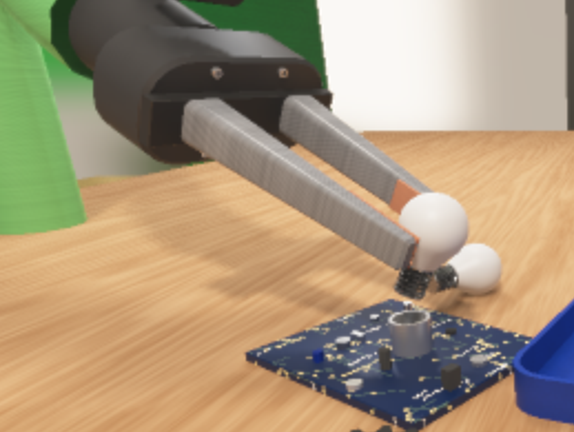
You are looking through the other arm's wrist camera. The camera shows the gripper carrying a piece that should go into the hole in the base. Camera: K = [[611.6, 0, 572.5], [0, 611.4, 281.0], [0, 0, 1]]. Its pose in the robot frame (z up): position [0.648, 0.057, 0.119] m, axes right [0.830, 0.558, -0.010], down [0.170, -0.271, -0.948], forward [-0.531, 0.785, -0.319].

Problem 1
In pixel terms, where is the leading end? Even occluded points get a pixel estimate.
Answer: [408, 293]
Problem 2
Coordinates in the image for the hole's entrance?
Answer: [409, 317]
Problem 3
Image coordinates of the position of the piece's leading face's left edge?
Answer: [393, 288]
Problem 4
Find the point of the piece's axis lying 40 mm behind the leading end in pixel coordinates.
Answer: [441, 208]
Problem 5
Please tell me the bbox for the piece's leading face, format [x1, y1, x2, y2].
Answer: [393, 285, 423, 300]
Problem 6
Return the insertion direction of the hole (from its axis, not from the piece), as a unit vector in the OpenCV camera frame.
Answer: [0.01, 0.95, 0.32]
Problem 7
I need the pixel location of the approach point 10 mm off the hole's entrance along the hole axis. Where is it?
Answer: [407, 296]
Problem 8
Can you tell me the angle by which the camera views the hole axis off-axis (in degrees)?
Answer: 69 degrees
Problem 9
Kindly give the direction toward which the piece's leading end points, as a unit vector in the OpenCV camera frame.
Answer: [-0.41, 0.89, 0.23]
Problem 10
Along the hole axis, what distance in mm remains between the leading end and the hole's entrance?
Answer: 10.8 mm
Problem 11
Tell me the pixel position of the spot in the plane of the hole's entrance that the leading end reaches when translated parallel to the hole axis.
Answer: [410, 316]
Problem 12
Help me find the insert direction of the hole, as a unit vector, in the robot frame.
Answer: [0.00, 0.00, -1.00]
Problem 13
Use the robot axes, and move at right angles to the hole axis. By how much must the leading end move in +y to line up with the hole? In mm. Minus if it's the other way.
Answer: -1.4
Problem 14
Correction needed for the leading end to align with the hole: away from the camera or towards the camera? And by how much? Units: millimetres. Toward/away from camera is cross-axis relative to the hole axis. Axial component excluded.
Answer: Can't tell exactly from this view: probably between 4.0 mm towards and 8.0 mm away. A closer look or another angle would help.
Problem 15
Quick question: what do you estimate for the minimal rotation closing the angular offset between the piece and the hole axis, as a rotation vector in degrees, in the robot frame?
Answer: [17, -18, 0]
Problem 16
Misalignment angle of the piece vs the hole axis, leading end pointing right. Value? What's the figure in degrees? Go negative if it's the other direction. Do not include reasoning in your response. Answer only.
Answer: -25
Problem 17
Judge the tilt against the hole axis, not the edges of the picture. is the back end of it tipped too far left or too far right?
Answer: right
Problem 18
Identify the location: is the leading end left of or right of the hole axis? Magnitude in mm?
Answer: right, 0.5 mm
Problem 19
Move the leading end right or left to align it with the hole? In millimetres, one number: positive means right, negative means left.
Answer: -0.5
